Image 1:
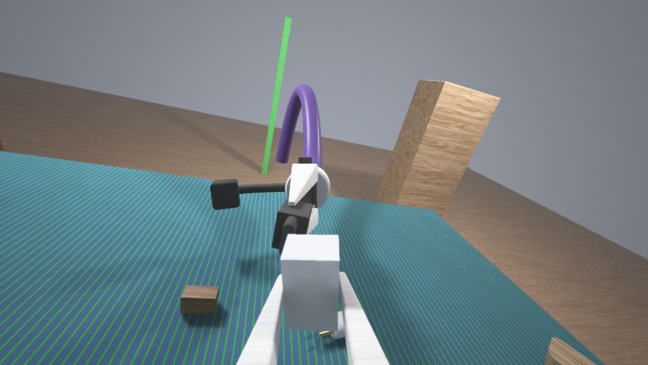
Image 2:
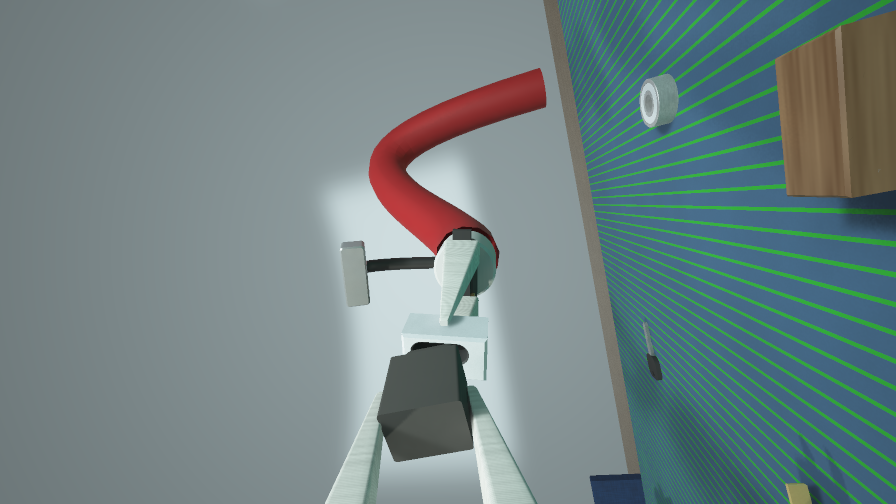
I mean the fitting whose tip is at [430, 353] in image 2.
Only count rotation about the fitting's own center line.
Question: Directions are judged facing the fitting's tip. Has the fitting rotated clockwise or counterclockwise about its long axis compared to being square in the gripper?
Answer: Clockwise
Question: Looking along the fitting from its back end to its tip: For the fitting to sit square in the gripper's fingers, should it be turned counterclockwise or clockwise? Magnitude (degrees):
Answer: 12° clockwise
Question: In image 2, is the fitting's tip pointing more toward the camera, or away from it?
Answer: Away
